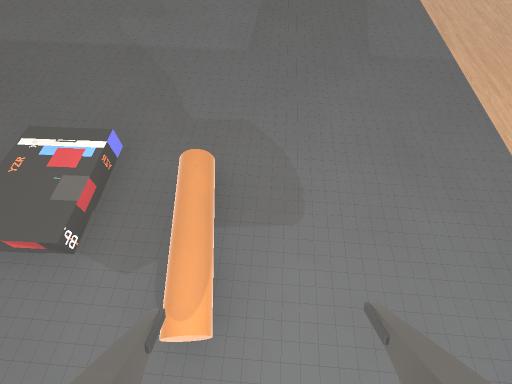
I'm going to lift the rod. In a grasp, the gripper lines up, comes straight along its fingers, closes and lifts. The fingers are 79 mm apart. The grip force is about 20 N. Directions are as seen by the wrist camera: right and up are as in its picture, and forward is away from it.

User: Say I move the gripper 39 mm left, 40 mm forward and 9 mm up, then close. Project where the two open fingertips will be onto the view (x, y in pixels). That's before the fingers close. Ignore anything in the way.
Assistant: [119, 262] and [264, 258]

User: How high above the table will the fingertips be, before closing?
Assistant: 16 mm

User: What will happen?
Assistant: It's held firmly, and lifts cleanly.

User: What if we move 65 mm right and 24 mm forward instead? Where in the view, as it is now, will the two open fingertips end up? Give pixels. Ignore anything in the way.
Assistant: [315, 290] and [476, 285]

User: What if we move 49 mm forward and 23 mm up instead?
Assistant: [193, 234] and [330, 230]

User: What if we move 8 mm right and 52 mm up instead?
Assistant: [185, 180] and [383, 175]
